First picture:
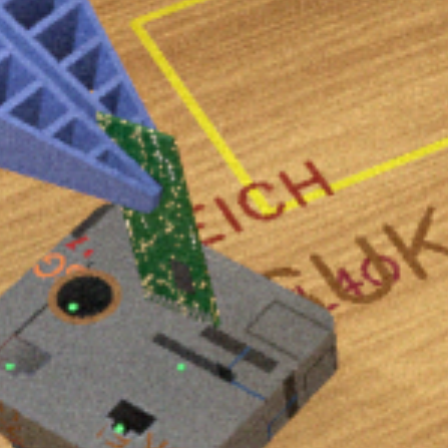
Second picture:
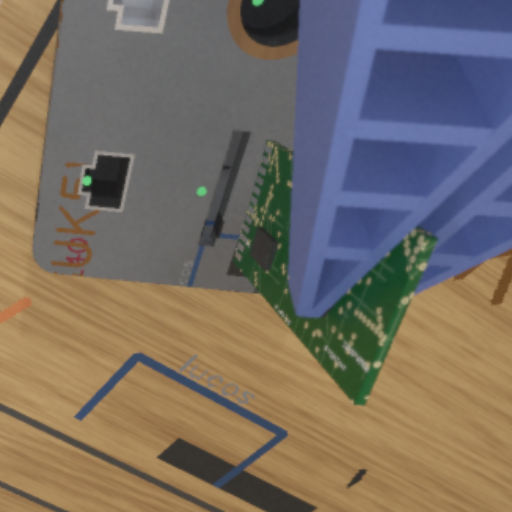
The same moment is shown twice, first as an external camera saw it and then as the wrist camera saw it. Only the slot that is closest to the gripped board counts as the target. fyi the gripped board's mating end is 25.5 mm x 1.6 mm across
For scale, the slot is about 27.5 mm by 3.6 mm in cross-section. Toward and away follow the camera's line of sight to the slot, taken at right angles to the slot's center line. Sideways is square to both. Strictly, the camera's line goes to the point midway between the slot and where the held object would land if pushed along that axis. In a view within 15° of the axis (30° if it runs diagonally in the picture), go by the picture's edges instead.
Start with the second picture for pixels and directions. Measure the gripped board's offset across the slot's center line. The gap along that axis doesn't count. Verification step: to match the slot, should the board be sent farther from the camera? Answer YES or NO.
YES
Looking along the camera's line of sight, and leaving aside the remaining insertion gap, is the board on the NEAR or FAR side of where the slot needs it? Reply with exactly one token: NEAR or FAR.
NEAR
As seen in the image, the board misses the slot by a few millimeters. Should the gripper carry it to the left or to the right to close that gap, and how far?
To the left, 4.5 mm
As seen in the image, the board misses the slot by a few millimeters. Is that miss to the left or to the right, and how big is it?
To the right, 4.5 mm
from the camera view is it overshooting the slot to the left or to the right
to the right
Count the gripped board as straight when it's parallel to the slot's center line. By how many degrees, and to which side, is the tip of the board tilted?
10° to the left
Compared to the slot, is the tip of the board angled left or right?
Left.
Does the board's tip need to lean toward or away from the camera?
It needs to lean toward the camera.
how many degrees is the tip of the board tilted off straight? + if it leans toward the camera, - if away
-6°
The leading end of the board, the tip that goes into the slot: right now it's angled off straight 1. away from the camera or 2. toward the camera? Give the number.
1
